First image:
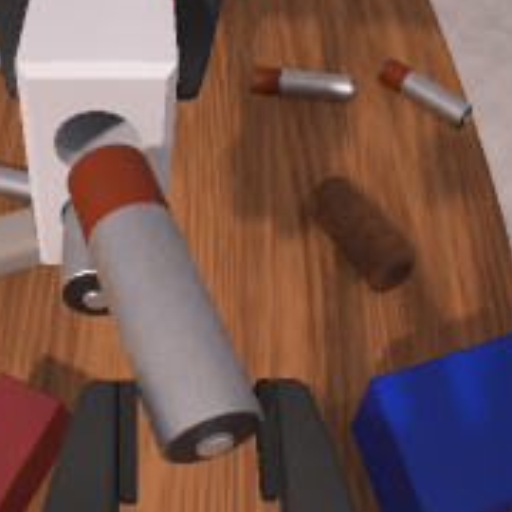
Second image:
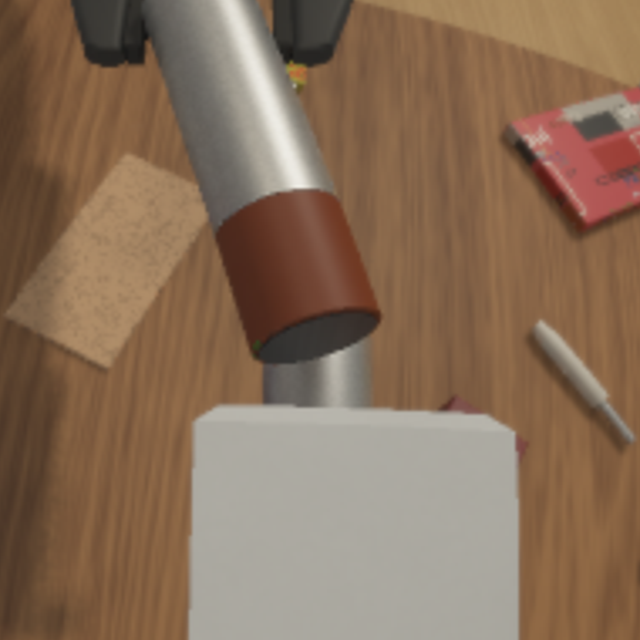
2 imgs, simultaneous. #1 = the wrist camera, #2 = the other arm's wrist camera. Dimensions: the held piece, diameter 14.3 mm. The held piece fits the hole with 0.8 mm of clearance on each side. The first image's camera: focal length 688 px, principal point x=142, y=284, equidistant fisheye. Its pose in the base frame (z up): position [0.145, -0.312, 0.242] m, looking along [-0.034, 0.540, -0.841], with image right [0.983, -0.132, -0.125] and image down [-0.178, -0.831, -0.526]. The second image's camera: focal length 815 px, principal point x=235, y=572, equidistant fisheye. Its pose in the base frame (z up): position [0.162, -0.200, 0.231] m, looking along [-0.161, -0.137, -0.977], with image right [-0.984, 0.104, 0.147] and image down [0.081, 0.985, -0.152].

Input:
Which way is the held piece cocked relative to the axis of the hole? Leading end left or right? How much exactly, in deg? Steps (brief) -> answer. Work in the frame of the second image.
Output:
Leading end at x=318, y=339
30 mm back along its center line: x=239, y=113
If it were straight, that would be at x=313, y=108
The difference has a component of 73.9 px left
At about 8.61 px/mm, that's 73.9 / 8.61 = 8.6 mm
Its back end leans asin(8.6 / 30) = 17° that way, so its leading end points right
=> Right, 17 degrees
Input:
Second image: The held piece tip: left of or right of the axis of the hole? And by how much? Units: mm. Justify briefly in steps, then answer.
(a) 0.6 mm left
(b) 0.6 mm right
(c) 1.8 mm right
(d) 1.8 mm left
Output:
Leading end at x=318, y=339, hole at x=335, y=448
Gap along the axis ≈ 10.9 mm
Pushed straight in, it lands at x=318, y=441
Its miss has a component of 17.3 px left
Scale that way ≈ 9.74 px/mm
Offset = 17.3 / 9.74 = 1.8 mm
=> d
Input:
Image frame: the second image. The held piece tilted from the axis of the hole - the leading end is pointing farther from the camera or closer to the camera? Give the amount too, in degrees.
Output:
Farther, 2 degrees
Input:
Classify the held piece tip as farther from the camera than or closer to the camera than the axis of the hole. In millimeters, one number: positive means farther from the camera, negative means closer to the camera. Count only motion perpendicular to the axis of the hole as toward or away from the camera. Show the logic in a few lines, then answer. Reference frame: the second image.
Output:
The second image: leading end at x=318, y=339, hole at x=335, y=448
The first image: leading end at x=107, y=175, hole at x=97, y=144
Let g be the gap along the axis, d the offset away from the second image's camera, and s the offset to the right in the second image
s ≈ -1.8 mm
In the second image it looks 11.3 mm out along the axis: 0.97 g - 0.23 d = 11.3
In the first image it looks 5.0 mm out along the axis: 0.67 g + 0.75 d - 0.04 s = 5.0
Solving: g = 10.9 mm, d = -3.2 mm
=> -3.2
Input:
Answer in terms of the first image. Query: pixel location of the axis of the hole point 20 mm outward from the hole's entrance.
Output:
x=93, y=226
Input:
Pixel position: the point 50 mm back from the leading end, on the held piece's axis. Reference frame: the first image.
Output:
x=213, y=440
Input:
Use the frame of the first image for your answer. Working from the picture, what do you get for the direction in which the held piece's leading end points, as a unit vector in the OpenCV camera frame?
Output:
[-0.30, -0.76, 0.57]
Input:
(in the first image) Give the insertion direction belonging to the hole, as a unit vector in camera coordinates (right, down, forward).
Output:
[-0.01, -0.80, 0.60]
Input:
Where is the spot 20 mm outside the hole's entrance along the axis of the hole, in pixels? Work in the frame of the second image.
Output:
x=333, y=274
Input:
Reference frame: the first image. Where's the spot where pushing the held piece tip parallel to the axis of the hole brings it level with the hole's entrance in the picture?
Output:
x=109, y=132
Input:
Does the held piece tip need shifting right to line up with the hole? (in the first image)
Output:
No
